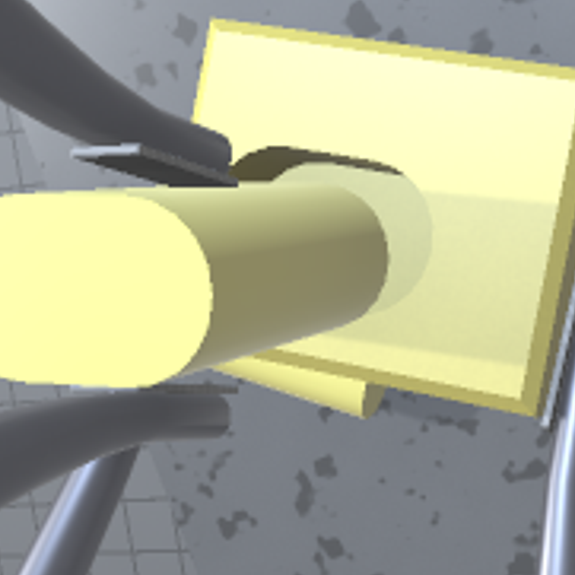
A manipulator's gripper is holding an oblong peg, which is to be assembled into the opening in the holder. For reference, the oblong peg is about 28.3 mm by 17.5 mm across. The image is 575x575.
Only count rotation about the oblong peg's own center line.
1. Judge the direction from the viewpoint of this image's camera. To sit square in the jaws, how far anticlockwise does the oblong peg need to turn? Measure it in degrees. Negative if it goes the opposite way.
+3

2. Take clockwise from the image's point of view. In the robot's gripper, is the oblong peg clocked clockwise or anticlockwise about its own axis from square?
Clockwise

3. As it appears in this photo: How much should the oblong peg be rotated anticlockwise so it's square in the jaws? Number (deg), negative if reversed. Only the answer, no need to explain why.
+3

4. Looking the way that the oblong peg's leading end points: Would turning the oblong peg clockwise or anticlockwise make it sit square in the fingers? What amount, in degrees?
Anticlockwise, 3 degrees
